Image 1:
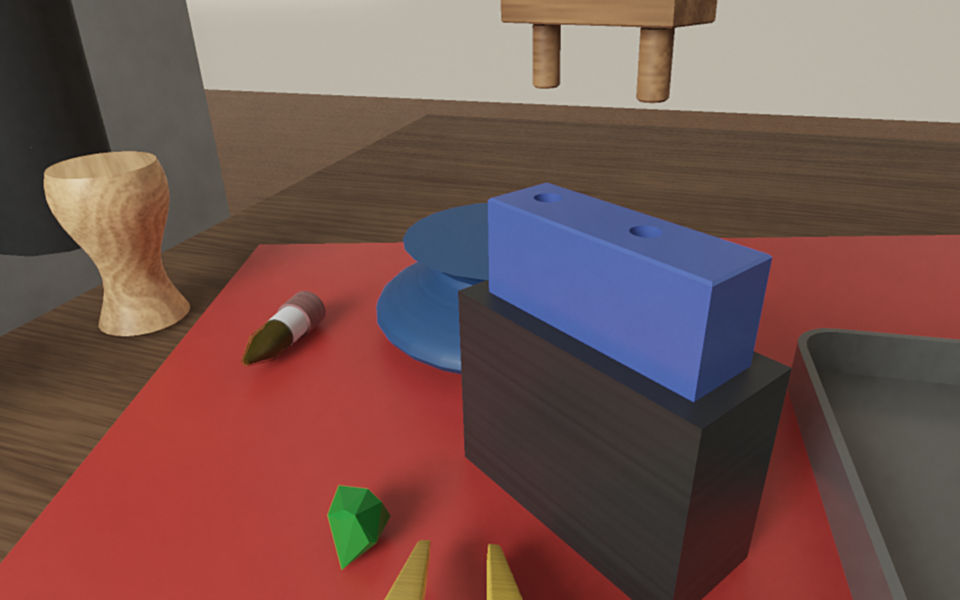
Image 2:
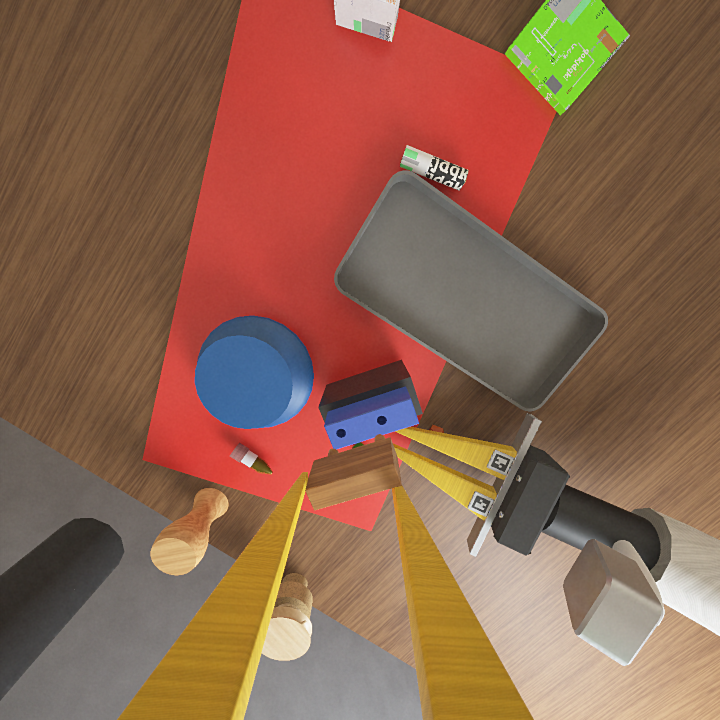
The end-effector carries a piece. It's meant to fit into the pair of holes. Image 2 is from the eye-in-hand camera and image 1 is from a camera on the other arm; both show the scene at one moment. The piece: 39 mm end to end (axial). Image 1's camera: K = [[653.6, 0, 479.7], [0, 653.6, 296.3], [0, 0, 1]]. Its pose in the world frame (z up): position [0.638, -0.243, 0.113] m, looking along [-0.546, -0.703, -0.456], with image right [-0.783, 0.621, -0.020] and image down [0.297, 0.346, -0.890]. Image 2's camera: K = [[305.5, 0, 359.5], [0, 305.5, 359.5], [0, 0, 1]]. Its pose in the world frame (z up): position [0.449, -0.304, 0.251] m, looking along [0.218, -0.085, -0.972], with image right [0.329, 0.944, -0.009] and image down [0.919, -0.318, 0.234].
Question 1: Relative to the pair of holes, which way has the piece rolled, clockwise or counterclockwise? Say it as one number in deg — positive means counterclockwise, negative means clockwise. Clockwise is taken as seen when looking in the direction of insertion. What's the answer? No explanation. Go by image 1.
0
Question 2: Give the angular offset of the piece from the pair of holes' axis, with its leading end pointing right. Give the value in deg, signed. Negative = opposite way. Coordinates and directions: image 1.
+1
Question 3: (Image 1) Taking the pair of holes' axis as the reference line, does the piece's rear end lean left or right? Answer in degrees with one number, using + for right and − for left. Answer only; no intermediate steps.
-1
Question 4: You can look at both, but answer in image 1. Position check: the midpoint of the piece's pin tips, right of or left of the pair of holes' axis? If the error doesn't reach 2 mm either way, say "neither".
neither
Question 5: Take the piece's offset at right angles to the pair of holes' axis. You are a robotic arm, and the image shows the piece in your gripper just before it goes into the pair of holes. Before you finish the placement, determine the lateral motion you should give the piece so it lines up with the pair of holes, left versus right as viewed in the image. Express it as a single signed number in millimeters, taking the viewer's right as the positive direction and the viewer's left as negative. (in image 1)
+1 mm
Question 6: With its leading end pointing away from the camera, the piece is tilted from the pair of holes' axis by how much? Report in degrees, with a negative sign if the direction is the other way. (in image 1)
-1
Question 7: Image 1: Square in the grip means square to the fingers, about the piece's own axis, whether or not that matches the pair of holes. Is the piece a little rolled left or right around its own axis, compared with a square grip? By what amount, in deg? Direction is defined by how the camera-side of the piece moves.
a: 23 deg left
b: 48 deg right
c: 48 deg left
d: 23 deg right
d
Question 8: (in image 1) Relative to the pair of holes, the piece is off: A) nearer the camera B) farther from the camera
B
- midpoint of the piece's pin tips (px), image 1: (595, 93)
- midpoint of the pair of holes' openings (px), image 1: (593, 213)
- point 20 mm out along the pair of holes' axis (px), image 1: (599, 121)
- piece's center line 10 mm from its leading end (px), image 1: (597, 41)
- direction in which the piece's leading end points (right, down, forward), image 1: [0.04, 0.90, 0.44]
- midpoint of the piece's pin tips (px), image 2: (356, 445)
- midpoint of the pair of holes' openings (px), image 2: (361, 426)
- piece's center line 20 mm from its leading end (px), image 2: (354, 465)
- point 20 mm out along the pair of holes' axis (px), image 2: (361, 441)
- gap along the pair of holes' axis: 25 mm
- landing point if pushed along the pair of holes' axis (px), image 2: (357, 426)
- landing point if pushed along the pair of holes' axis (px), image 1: (588, 209)
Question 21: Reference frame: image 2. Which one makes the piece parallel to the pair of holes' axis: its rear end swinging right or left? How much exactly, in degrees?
right, 1 deg
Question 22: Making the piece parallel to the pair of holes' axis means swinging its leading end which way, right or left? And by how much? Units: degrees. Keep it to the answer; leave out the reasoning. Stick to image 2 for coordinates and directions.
left, 1 deg
